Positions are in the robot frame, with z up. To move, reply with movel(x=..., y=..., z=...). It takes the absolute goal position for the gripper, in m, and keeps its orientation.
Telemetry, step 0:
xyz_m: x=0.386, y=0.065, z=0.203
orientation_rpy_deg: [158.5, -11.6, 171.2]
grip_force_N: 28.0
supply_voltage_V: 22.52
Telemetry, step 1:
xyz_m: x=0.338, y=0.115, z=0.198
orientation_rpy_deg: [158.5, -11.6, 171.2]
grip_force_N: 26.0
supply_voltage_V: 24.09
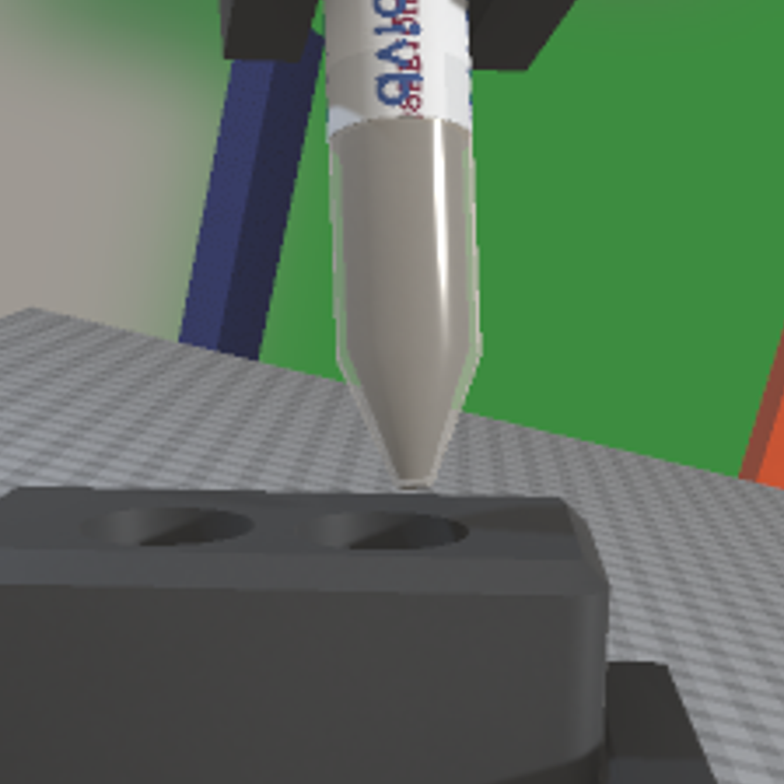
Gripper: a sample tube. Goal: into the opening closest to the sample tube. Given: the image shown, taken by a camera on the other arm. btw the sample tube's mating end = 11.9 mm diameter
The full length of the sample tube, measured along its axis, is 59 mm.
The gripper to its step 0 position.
movel(x=0.386, y=0.065, z=0.203)
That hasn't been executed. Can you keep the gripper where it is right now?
movel(x=0.338, y=0.115, z=0.198)
